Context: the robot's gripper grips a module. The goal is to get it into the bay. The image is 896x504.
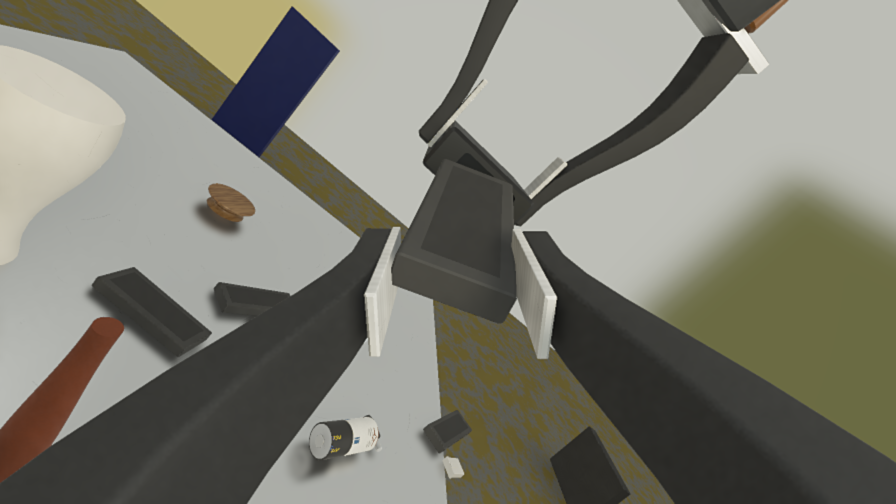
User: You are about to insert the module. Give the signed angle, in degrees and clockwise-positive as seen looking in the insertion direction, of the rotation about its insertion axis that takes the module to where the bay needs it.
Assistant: +23°

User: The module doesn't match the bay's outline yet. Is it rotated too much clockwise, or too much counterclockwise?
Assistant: It's rotated too much counterclockwise.

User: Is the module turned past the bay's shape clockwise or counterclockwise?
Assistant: counterclockwise

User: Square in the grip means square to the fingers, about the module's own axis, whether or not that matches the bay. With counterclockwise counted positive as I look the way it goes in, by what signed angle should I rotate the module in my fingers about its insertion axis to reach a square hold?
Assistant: 18°

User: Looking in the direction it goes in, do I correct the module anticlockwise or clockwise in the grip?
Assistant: anticlockwise

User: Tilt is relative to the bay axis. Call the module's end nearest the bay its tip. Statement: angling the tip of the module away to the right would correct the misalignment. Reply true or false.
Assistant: false

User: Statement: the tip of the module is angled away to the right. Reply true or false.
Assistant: true

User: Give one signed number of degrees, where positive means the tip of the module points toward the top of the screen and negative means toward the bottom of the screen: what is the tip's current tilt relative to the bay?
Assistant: 7

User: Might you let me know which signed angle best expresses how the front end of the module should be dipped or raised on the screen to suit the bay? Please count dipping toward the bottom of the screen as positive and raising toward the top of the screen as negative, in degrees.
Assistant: +7°

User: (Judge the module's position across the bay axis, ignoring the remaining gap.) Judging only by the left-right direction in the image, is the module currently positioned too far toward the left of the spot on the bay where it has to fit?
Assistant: Yes

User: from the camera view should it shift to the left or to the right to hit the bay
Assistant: to the right

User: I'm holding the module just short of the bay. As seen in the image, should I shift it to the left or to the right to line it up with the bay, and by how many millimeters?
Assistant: To the right, 5 mm

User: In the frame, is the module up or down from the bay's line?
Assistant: It's up from the line in the frame.

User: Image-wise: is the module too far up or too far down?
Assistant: Too far up

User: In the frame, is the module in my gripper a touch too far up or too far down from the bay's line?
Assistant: up
